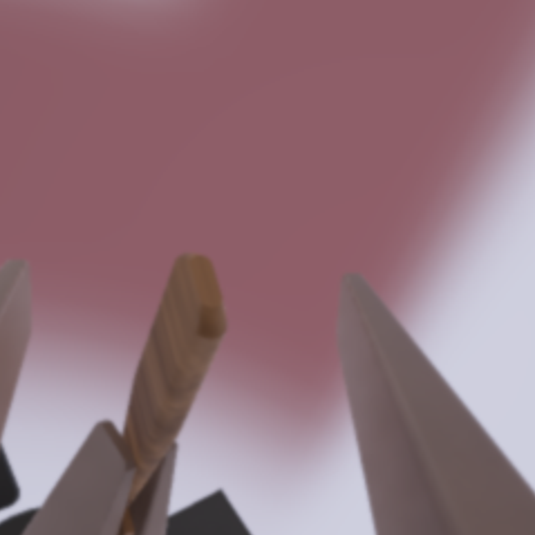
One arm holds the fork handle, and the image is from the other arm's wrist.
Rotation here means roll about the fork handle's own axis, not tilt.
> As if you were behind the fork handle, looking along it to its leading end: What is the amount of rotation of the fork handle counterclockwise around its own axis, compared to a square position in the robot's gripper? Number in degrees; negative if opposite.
18
